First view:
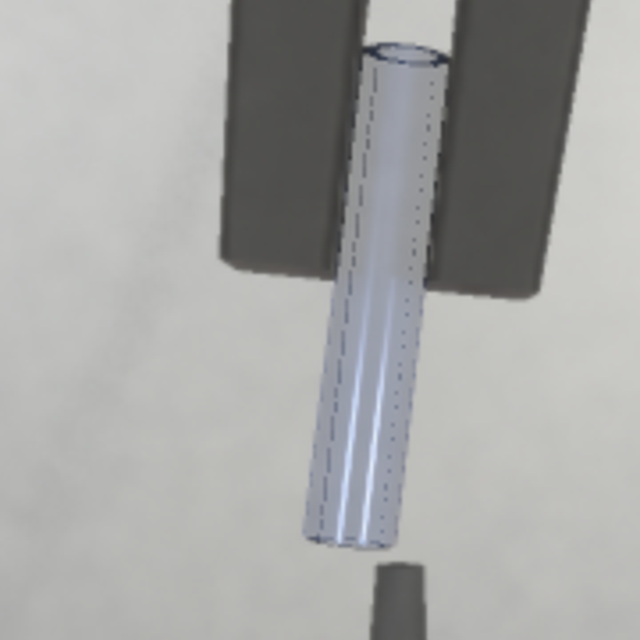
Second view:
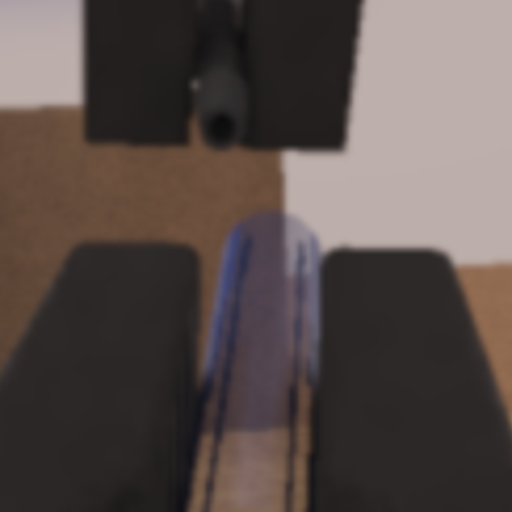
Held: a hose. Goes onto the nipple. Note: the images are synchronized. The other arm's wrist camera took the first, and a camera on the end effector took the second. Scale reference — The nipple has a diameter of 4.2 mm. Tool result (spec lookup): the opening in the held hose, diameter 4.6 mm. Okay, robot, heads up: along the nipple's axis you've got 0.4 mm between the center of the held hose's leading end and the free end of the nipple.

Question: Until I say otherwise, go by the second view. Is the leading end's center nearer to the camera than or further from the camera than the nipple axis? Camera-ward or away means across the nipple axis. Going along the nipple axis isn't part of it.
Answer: further

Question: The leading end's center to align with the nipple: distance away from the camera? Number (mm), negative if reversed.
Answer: -9.5
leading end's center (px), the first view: (349,543)
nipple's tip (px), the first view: (400,565)
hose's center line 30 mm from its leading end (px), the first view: (396,145)
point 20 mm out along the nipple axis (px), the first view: (406,269)
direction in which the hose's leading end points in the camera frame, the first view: [-0.11, 0.98, -0.17]
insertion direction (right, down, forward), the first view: [-0.02, 0.99, -0.16]
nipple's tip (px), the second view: (222,128)
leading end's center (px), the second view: (273,257)
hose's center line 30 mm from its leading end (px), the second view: (249,495)
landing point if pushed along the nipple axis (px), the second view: (272,255)
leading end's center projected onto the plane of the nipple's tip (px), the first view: (348,549)
